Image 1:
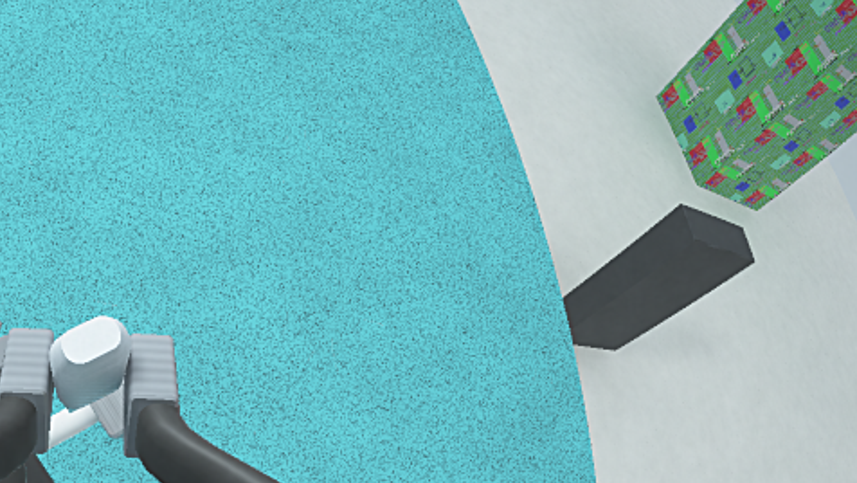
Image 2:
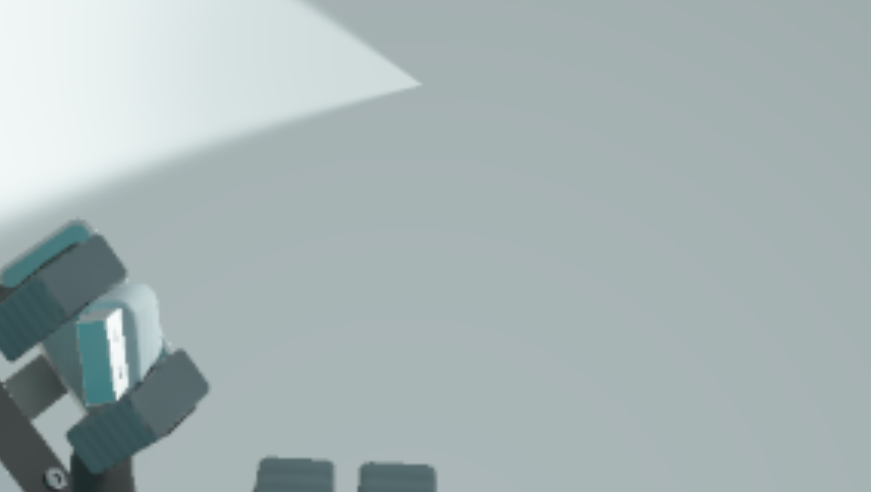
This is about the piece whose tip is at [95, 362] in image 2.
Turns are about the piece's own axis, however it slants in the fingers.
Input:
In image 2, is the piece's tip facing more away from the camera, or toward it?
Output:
toward
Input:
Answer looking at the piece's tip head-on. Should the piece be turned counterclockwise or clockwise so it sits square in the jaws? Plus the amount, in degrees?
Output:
29.7° counterclockwise
